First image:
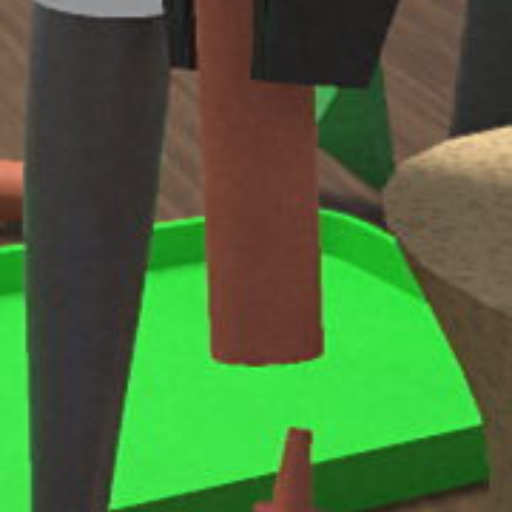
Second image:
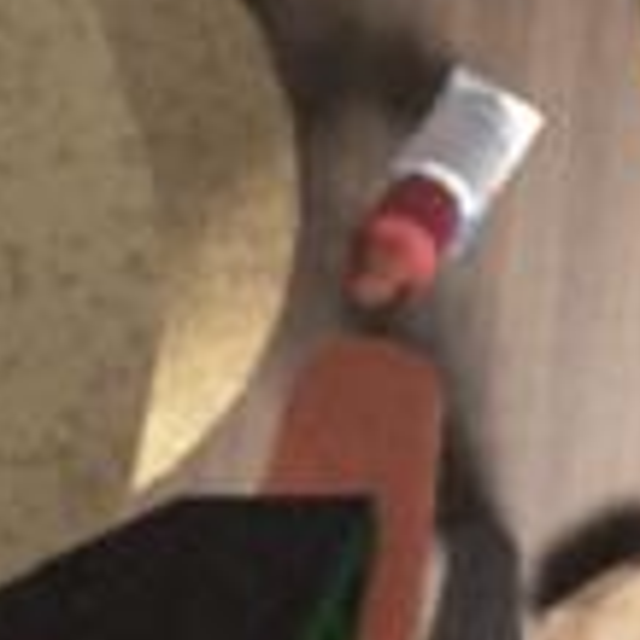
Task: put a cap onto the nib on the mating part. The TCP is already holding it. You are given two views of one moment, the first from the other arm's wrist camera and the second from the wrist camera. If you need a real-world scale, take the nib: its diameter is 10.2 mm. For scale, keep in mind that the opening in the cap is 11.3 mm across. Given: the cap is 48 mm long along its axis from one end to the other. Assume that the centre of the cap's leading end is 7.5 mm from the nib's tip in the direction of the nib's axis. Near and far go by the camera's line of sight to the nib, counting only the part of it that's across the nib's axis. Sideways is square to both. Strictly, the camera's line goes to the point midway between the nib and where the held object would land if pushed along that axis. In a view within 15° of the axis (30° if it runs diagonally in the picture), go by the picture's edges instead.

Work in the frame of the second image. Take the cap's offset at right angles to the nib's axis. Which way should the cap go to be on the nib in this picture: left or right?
left
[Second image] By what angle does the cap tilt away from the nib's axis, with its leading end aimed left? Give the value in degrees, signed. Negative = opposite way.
8
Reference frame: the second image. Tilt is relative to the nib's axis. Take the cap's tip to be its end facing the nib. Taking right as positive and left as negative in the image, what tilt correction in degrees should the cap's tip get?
8°
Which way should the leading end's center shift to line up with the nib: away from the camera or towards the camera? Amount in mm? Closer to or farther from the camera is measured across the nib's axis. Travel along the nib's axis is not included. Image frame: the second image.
towards, 7.1 mm
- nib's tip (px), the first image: x=300, y=430
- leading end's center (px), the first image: x=267, y=356
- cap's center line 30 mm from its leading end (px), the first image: x=257, y=120
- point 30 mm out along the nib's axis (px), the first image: x=327, y=189
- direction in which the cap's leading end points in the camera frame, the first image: [0.05, 0.99, 0.13]
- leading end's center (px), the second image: x=366, y=404
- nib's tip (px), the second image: x=370, y=291
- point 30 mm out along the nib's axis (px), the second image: x=284, y=423
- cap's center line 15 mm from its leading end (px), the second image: x=349, y=488
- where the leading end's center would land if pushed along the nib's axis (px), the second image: x=383, y=373
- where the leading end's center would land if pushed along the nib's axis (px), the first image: x=260, y=414
